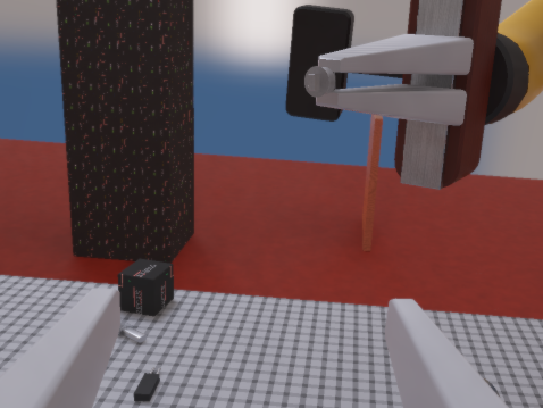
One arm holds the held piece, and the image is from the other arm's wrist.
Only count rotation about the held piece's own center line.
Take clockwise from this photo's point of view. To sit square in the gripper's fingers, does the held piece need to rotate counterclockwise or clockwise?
clockwise
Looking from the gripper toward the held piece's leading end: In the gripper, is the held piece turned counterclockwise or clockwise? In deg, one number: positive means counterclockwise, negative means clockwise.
-6
